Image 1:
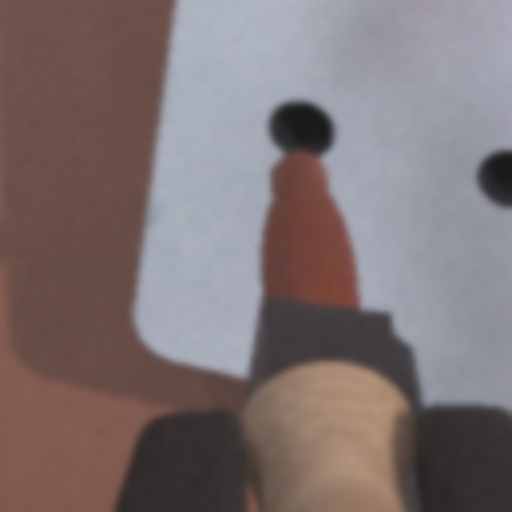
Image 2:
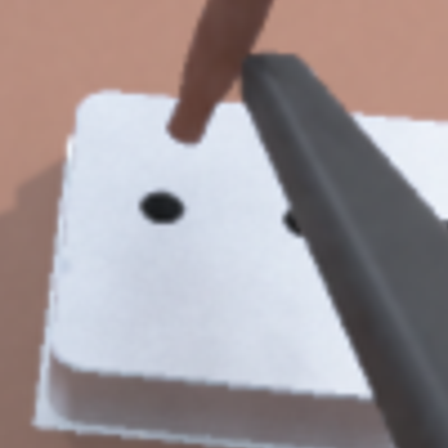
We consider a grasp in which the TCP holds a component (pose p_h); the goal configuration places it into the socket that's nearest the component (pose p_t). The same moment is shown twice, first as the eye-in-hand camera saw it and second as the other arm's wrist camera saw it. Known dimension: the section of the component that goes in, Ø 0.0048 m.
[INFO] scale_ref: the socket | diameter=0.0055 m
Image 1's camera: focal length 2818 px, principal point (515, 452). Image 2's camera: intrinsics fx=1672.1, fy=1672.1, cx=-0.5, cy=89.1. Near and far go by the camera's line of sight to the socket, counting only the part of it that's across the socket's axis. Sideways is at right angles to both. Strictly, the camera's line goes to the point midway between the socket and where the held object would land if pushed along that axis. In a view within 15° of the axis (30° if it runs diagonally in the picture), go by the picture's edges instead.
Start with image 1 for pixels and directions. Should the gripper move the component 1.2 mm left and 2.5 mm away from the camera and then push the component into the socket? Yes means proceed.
No. Tilt the component's tail end 11 degrees left and 9 degrees away from the camera, pivoting on its tip. Then make that move, and guide it straight in.
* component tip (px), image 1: (298, 176)
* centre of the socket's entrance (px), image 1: (301, 130)
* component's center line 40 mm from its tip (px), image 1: (324, 422)
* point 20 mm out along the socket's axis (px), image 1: (253, 248)
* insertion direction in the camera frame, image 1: [0.13, -0.57, 0.81]
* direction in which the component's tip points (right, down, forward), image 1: [-0.11, -0.51, 0.85]
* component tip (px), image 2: (184, 133)
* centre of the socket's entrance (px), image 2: (162, 207)
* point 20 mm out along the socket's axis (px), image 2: (176, 94)
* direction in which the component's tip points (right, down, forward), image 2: [-0.25, 0.76, 0.60]
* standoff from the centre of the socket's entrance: 11.4 mm
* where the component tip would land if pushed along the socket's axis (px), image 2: (175, 196)
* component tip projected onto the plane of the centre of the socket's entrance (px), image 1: (324, 112)
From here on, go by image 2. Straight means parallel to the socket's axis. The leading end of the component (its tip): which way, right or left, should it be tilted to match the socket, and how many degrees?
Right, 12°
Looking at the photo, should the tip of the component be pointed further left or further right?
It should be pointed further right.
